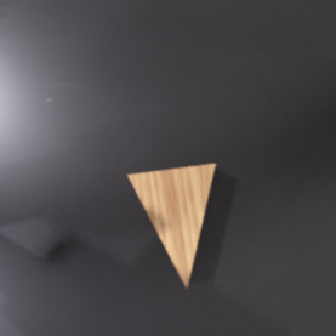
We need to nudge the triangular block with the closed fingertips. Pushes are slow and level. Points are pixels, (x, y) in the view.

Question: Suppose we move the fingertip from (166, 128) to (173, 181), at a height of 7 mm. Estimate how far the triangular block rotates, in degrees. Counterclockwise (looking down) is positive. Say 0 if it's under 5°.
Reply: 0
